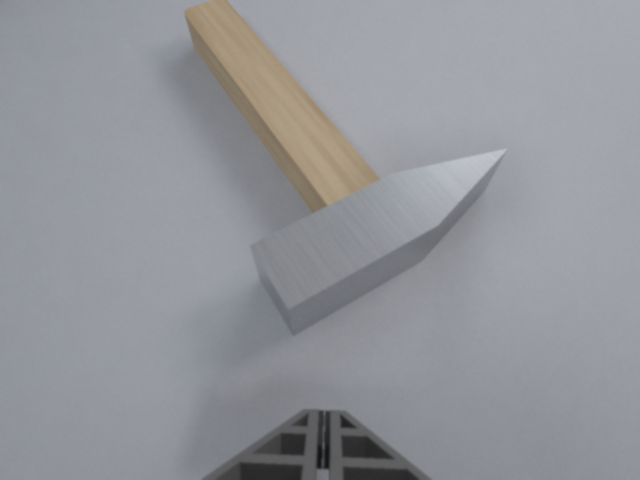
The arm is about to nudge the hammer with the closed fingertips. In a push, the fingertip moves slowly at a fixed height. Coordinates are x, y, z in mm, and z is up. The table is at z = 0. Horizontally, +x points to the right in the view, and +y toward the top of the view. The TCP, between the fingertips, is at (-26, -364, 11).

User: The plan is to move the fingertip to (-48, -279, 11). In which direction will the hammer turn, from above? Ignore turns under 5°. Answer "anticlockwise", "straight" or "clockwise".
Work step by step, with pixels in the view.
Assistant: The push goes from (324, 421) to (269, 193).
In the view, it goes mostly up.
The center of mass is at (360, 224).
The push's line passes left of the center of mass.
Pushing up, left of the center of mass, turns it clockwise.
Answer: clockwise

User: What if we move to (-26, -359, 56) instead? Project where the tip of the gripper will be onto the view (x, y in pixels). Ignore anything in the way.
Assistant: (324, 366)
